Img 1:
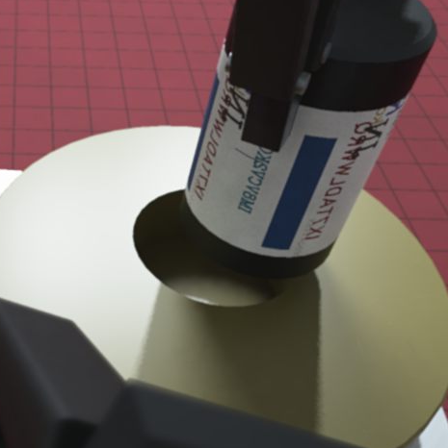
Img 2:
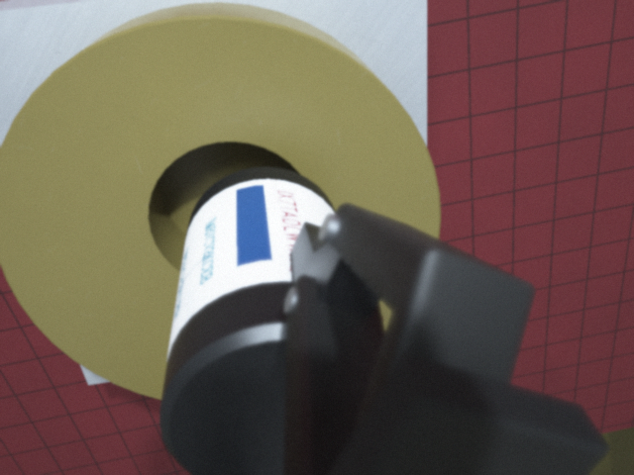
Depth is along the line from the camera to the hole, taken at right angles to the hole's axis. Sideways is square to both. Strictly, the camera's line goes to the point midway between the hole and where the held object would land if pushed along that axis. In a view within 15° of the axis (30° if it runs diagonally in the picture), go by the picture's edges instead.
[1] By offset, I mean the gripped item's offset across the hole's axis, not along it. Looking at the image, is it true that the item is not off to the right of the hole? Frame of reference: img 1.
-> No
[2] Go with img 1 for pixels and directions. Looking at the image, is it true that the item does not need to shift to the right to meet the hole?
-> Yes
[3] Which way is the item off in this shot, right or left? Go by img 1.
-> It's off to the right.
